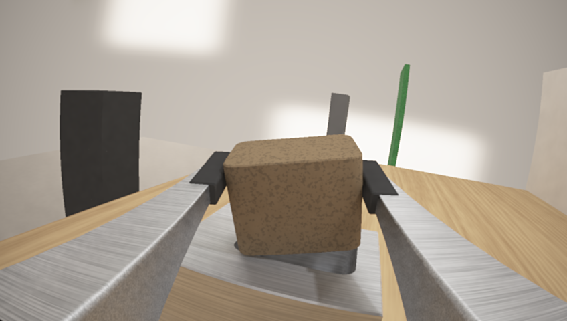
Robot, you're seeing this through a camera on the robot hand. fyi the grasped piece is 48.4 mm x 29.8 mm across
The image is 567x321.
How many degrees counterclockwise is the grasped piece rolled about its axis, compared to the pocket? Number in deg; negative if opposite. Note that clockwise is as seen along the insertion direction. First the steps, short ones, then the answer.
Across its lower end, its midline runs from [244, 235] to [355, 229]
Matched to the pocket, that would run from [247, 229] to [356, 236]
So it's rolled about 13° counterclockwise
=> +13

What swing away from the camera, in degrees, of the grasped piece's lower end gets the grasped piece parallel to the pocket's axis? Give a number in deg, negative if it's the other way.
-10

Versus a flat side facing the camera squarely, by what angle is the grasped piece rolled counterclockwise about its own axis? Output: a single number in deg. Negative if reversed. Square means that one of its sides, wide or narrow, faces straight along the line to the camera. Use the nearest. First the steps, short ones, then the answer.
Across its lower end, its midline runs from [244, 235] to [355, 229]
Square to the camera, that would run from [244, 236] to [354, 227]
So it's rolled about 3° clockwise
=> -3

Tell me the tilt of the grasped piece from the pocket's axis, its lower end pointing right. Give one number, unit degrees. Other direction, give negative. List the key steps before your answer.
Lower end at [299, 233]
30 mm back along its center line: [294, 167]
If it were straight, that would be at [309, 164]
The difference has a component of 14.2 px left
At about 2.59 px/mm, that's 14.2 / 2.59 = 5.5 mm
Its back end leans asin(5.5 / 30) = 11° that way, so its lower end points right
=> +11

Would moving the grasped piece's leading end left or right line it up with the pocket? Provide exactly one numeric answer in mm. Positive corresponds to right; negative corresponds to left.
+0.5

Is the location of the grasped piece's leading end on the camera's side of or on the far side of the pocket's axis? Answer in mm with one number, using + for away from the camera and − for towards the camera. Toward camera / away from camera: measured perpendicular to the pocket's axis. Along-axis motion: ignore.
-0.6
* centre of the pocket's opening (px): [298, 246]
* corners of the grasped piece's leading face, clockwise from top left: [249, 218], [350, 212], [361, 249], [238, 255]
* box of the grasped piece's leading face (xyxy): [238, 212, 361, 255]
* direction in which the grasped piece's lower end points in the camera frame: [0.09, 0.94, 0.34]
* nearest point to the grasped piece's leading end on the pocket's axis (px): [300, 232]
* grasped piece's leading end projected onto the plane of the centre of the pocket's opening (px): [297, 246]
